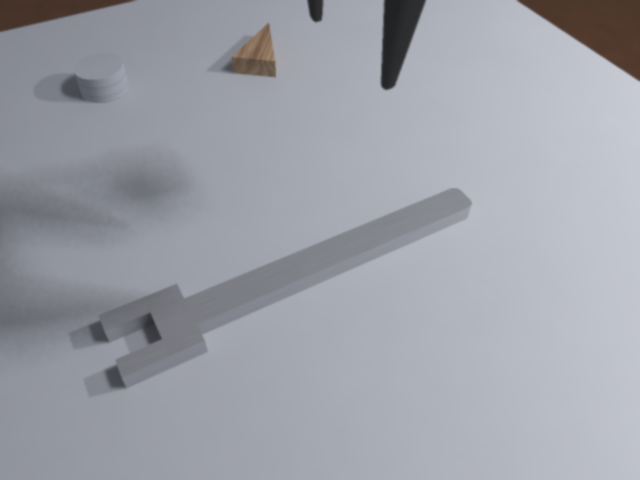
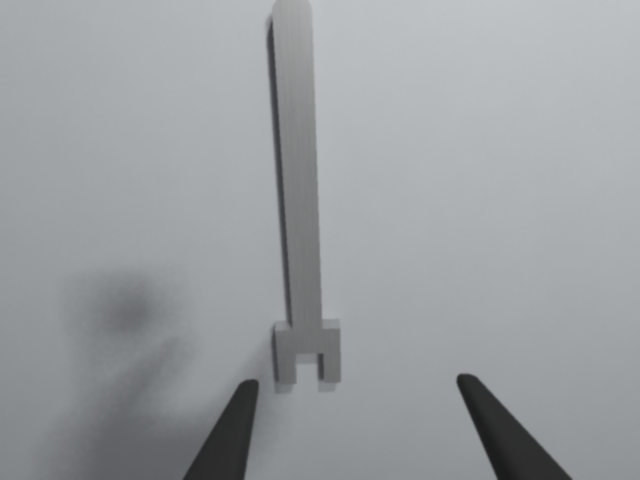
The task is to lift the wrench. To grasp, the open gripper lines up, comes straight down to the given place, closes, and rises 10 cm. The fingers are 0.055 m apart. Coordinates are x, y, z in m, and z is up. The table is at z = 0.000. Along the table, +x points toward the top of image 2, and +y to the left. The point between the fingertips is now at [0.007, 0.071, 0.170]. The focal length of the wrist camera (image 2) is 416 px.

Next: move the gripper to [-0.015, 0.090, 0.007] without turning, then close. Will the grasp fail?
No.
